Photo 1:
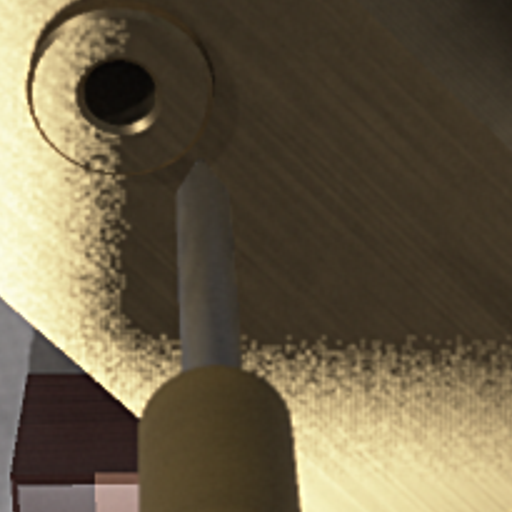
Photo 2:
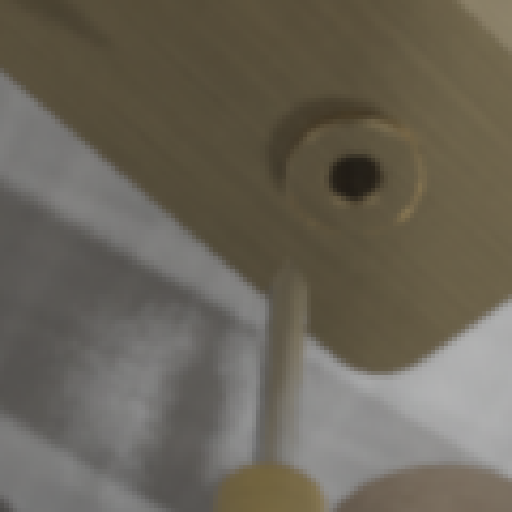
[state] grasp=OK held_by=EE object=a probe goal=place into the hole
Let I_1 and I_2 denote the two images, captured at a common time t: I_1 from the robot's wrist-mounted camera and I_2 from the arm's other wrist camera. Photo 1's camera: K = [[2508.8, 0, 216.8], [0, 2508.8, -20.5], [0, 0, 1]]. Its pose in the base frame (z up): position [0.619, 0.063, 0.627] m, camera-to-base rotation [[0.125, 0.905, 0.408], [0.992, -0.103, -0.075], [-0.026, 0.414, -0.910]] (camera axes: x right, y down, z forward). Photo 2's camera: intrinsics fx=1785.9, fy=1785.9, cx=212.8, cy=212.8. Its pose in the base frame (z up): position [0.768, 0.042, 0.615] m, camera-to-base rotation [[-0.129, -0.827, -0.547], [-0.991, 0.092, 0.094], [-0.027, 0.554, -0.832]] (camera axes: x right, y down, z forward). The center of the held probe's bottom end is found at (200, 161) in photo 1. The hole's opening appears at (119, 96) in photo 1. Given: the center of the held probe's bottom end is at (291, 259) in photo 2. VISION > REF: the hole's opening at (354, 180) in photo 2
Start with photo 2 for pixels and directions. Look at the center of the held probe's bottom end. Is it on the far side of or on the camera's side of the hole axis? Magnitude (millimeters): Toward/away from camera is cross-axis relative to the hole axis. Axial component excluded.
Far side, 0.6 mm
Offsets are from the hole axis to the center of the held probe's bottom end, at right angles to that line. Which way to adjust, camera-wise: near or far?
Near.
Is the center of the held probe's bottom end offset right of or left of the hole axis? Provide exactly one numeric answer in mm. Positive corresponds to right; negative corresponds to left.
-5.4
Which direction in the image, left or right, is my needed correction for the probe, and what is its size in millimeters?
Right, 5.4 mm
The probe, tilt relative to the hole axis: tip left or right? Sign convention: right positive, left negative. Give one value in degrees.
+3
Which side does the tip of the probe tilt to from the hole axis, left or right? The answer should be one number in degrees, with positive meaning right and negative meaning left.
+3
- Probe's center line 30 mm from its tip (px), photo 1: (217, 462)
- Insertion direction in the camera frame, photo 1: [0.03, -0.41, 0.91]
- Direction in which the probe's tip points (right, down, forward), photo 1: [-0.03, -0.40, 0.92]
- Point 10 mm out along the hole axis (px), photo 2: (359, 249)
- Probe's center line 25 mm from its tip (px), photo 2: (272, 478)
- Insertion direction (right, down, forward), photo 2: [0.03, -0.55, 0.83]
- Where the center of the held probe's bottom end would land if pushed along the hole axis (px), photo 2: (290, 190)
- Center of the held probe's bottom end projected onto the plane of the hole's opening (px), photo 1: (205, 83)
